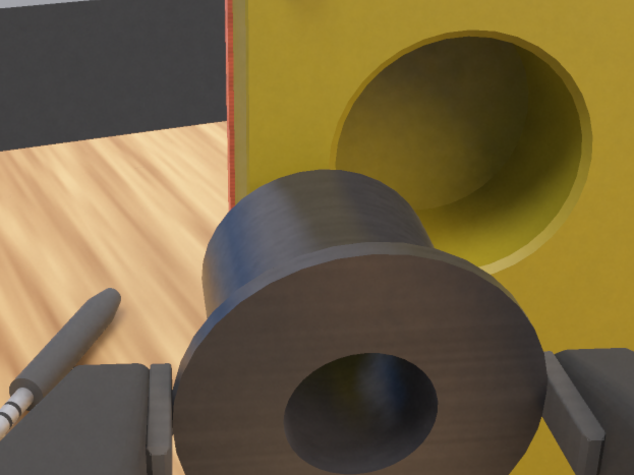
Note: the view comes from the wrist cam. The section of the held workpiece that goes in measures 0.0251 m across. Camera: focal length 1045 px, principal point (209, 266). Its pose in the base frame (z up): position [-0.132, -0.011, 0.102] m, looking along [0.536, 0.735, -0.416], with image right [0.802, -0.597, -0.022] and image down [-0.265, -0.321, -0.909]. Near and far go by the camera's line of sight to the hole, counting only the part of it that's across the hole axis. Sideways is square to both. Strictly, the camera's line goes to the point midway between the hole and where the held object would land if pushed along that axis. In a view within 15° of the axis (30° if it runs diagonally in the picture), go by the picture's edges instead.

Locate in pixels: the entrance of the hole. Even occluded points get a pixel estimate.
(460, 162)

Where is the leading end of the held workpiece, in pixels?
(315, 272)

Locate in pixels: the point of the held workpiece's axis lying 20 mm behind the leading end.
(351, 385)

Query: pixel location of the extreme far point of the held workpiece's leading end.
(359, 352)

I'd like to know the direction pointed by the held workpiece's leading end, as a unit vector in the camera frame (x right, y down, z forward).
[-0.08, -0.52, 0.85]

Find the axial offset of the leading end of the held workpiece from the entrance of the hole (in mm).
3.7 mm

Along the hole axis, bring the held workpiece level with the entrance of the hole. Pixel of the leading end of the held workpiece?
(311, 258)

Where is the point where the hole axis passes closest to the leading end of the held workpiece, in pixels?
(468, 173)

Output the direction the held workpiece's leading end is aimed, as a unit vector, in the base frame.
[0.53, 0.84, 0.12]

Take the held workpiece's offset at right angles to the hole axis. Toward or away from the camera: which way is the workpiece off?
Away from the camera

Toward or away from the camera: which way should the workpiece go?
Toward the camera

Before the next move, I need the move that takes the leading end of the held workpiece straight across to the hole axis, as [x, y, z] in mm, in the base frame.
[13.0, -9.2, 10.9]

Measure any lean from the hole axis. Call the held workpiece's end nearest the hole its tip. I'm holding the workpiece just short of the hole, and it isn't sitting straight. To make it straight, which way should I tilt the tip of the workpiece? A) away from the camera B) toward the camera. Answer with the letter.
A

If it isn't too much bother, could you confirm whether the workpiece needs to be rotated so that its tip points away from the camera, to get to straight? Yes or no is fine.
Yes

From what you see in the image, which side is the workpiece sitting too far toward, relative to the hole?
The left

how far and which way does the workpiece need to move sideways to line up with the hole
19.1 mm right

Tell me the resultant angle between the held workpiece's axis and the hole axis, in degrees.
8°
